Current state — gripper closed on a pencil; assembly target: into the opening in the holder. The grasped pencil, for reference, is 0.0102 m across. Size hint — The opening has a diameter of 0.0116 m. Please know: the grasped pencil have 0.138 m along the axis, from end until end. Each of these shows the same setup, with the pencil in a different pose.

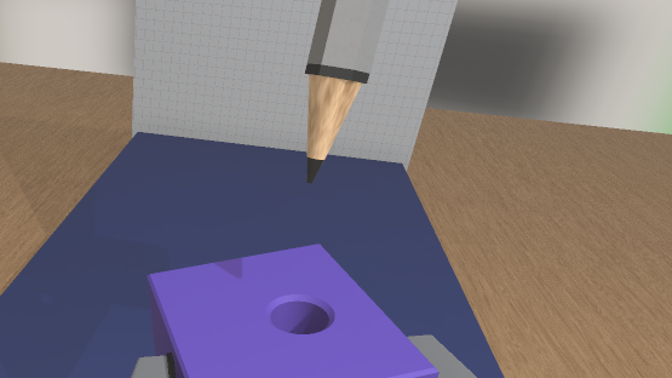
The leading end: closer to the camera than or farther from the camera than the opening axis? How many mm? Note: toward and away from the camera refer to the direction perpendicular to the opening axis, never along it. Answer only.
2.7 mm farther

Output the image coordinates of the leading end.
(309, 182)

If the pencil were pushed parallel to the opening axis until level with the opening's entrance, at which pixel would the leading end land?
(300, 305)

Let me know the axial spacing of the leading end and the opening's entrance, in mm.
26.7

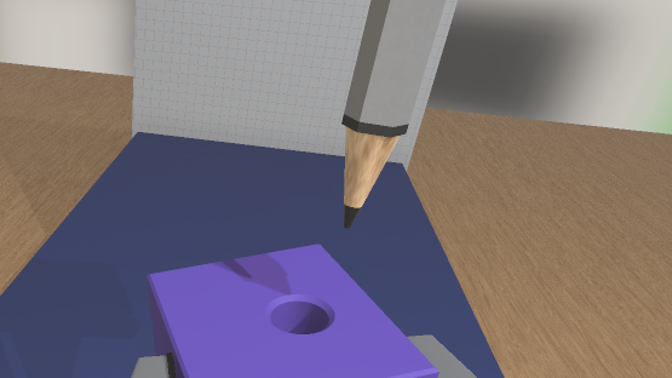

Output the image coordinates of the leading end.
(346, 227)

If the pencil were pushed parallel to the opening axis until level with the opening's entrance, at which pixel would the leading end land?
(336, 315)

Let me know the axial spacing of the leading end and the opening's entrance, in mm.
19.5

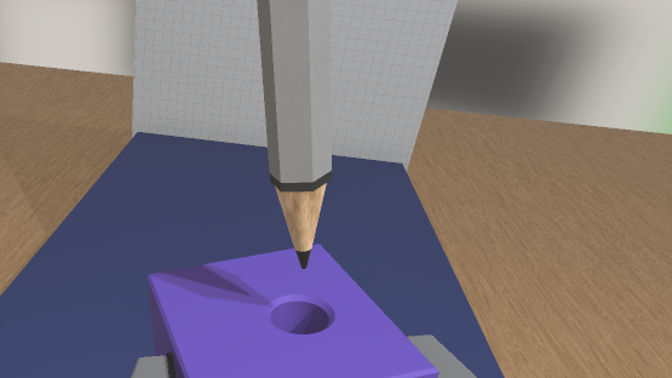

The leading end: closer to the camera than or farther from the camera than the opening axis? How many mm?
1.7 mm closer

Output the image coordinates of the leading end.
(304, 267)

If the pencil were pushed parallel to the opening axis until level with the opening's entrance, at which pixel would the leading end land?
(300, 318)

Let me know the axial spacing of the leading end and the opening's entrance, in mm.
11.8

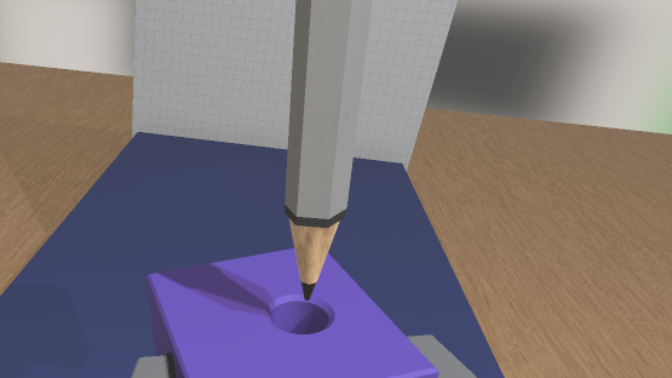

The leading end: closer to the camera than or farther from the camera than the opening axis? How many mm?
4.0 mm closer

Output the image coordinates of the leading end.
(307, 298)

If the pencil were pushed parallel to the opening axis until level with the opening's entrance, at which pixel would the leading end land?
(304, 326)

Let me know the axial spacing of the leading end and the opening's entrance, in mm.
6.4

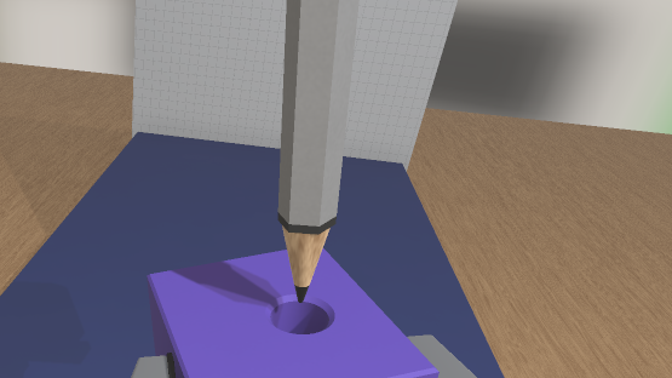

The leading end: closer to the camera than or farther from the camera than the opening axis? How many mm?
0.0 mm

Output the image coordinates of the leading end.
(300, 301)

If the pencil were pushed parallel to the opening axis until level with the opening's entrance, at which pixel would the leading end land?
(299, 313)

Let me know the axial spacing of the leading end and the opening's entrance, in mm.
2.9

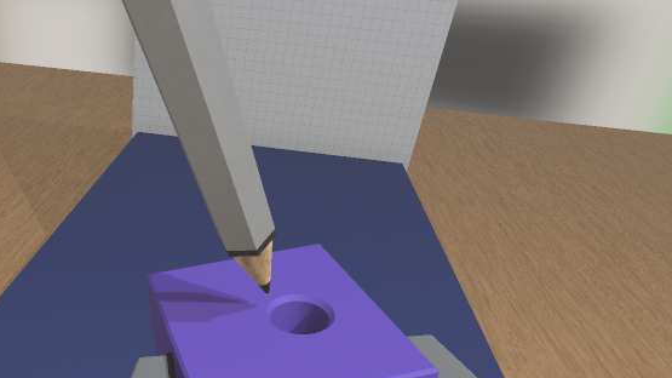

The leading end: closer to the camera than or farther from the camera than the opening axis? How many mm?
0.1 mm farther

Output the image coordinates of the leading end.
(267, 291)

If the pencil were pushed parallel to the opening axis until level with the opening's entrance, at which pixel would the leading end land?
(266, 311)

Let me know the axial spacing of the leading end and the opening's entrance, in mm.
4.9

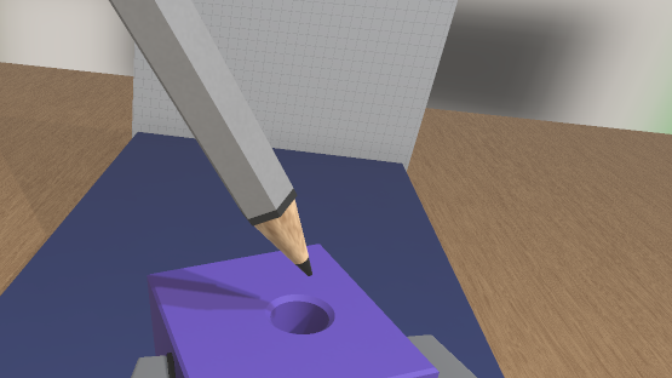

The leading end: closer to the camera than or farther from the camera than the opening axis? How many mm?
1.8 mm closer

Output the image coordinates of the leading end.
(309, 274)

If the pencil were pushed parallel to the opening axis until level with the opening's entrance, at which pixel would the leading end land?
(306, 319)

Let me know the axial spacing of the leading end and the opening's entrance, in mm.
10.4

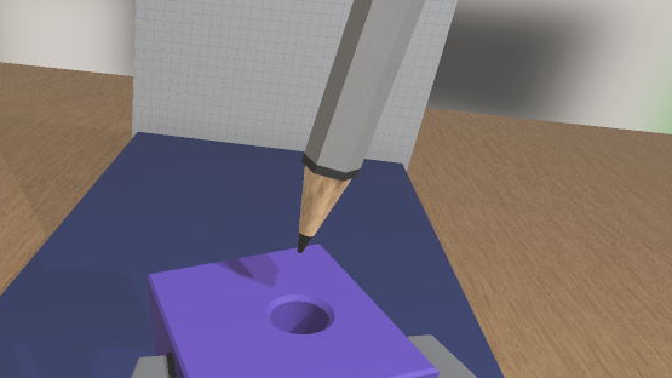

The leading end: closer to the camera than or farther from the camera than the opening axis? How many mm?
5.7 mm farther

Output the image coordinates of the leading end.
(299, 251)

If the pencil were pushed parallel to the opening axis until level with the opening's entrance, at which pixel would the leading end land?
(296, 297)

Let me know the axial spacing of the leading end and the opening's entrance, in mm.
10.8
